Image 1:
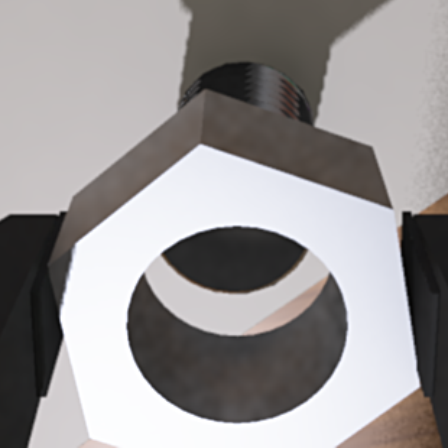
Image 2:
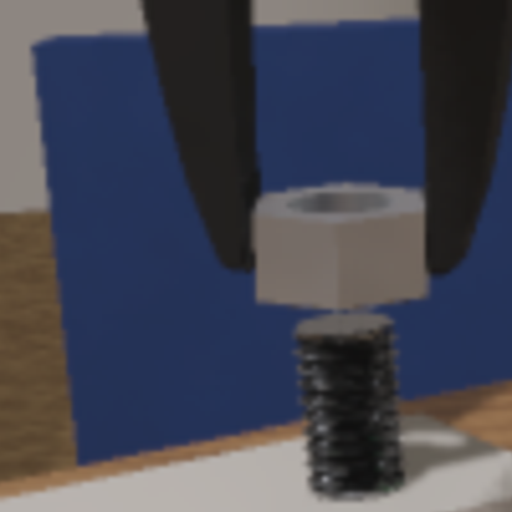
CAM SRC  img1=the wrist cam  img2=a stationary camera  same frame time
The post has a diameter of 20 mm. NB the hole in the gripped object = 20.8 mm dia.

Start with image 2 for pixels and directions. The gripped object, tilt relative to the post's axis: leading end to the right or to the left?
left
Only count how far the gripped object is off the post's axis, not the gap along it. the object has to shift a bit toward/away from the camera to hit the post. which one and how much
away, 0.6 mm
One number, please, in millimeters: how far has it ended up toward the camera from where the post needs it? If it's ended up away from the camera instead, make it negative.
+0.6 mm
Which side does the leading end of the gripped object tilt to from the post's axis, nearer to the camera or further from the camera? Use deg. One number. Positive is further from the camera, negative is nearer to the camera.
1
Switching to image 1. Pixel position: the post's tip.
(231, 219)
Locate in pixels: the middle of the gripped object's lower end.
(237, 249)
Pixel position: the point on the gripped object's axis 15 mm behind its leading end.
(237, 317)
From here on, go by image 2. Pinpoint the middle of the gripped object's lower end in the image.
(344, 288)
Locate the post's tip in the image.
(343, 323)
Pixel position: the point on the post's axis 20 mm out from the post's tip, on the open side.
(334, 222)
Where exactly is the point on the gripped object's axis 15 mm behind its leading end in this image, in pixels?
(341, 212)
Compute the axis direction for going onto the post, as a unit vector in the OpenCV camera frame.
[0.07, 0.97, 0.24]
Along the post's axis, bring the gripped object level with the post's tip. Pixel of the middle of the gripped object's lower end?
(347, 324)
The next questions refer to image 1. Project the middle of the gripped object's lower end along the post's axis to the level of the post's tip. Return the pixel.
(240, 223)
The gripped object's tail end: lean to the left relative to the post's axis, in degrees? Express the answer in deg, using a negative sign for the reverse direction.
-3
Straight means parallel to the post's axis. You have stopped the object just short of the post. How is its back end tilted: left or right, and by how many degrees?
Right, 3°
